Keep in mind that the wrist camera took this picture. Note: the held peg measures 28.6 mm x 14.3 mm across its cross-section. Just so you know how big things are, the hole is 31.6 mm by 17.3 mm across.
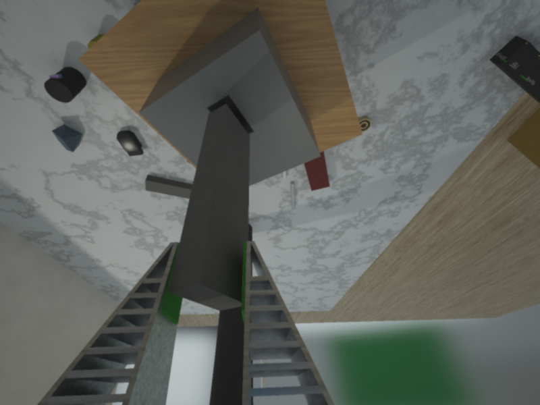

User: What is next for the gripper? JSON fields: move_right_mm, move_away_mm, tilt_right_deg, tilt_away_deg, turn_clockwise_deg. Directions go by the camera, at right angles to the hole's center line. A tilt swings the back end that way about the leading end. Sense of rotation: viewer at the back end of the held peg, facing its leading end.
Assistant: {"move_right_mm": 0.6, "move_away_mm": 0.9, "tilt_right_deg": 0, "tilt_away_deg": 0, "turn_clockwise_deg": 0}
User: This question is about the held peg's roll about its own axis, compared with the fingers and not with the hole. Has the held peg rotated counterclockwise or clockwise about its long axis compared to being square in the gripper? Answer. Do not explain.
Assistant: counterclockwise
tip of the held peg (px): x=230, y=125
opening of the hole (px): x=231, y=120
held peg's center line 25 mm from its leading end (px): x=227, y=148
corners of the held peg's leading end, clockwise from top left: x=208, y=114, x=226, y=103, x=249, y=136, x=233, y=144
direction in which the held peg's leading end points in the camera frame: [-0.03, -0.77, 0.64]
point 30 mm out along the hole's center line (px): x=228, y=146
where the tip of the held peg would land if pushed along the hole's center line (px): x=230, y=119
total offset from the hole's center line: 1.1 mm
